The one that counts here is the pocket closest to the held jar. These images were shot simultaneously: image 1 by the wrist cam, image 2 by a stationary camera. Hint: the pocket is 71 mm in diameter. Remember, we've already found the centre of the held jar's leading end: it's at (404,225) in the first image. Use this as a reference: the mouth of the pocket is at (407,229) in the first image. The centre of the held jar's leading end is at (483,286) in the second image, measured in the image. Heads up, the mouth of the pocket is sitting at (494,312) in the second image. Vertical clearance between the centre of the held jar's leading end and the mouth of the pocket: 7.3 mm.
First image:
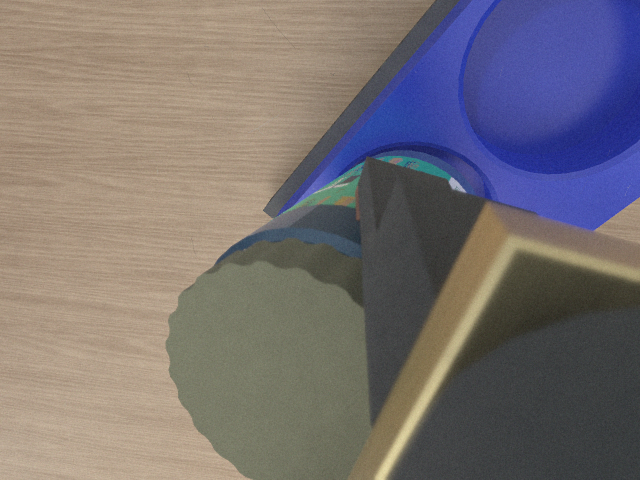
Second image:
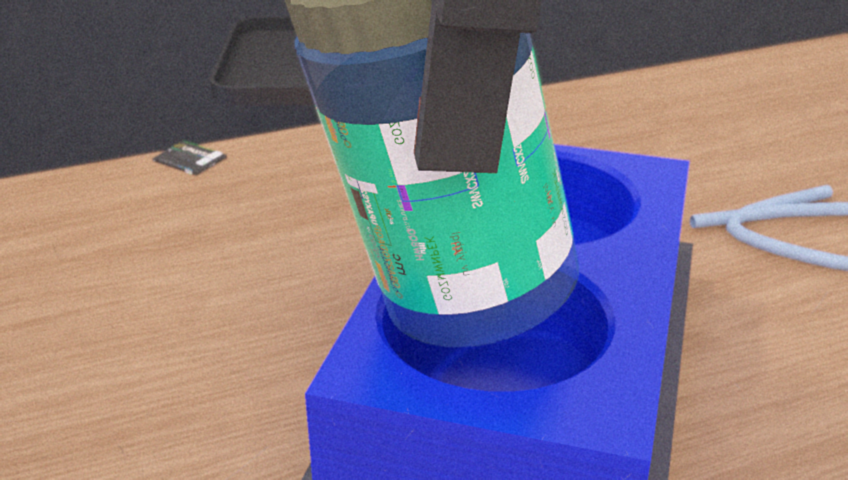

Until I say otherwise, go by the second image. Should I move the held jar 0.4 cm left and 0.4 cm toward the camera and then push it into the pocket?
Not yet. That move goes the wrong way. Swing the held jar's tail end 14° right and 2° away from the camera, pivoting on its leading end. Shift the held jar 0.4 cm right and 0.4 cm toward the camera. Then guide it straight in.

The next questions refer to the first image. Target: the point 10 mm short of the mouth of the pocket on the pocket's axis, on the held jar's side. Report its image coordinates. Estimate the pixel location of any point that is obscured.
(408,240)

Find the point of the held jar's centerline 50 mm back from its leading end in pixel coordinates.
(367,277)

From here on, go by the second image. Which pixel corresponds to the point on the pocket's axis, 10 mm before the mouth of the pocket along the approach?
(495,286)

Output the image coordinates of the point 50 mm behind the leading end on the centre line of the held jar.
(444,148)

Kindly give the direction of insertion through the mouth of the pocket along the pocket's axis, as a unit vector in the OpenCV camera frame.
[0.00, 0.85, 0.53]

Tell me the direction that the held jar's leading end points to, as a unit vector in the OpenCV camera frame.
[0.25, 0.81, 0.52]

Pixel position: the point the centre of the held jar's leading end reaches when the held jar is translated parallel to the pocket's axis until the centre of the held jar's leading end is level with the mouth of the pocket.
(482,305)

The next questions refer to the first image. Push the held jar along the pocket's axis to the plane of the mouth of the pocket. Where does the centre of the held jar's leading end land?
(404,218)
